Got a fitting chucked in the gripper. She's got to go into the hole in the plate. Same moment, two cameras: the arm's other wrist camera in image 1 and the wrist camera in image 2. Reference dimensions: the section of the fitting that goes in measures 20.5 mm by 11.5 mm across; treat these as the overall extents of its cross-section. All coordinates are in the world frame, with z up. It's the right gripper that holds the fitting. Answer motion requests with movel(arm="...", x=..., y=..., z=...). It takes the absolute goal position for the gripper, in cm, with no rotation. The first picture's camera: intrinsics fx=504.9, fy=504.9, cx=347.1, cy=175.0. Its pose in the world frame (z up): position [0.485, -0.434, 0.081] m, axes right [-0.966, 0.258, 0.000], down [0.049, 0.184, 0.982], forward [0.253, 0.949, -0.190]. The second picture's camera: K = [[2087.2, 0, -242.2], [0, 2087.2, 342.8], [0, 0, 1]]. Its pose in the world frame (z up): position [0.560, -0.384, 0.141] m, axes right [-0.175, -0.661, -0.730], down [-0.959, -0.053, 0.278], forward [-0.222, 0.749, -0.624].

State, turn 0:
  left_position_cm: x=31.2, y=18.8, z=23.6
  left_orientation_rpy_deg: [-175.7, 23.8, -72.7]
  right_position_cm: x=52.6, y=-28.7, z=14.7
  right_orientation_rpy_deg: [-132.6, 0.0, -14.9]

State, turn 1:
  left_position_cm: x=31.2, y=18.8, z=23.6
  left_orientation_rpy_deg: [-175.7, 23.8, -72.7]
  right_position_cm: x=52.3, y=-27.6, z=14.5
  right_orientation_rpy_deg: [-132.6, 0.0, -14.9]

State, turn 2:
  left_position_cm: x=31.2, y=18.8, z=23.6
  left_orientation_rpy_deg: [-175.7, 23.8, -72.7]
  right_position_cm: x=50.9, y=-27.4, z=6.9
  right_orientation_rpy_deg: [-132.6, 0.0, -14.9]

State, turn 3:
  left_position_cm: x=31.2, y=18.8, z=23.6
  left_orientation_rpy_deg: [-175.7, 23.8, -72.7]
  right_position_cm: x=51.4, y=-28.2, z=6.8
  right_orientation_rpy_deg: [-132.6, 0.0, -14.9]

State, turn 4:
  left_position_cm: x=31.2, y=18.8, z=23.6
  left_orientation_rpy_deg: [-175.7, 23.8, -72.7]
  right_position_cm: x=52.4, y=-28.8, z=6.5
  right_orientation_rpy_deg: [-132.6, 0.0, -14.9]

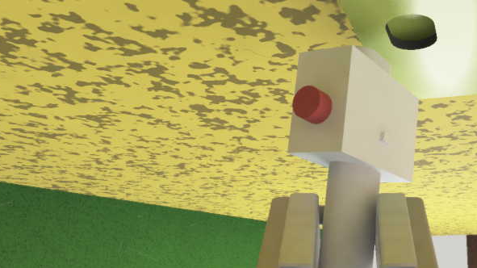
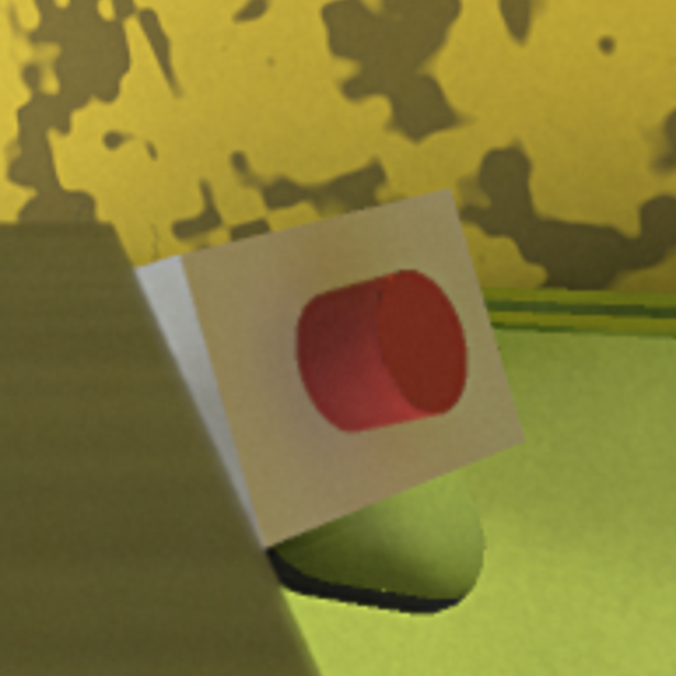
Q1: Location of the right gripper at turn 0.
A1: x=52.6, y=-28.7, z=14.7
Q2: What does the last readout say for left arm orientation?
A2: [-175.7, 23.8, -72.7]
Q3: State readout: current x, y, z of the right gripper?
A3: x=52.4, y=-28.8, z=6.5
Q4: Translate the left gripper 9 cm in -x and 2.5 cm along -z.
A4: movel(arm="left", x=22.2, y=18.8, z=21.1)
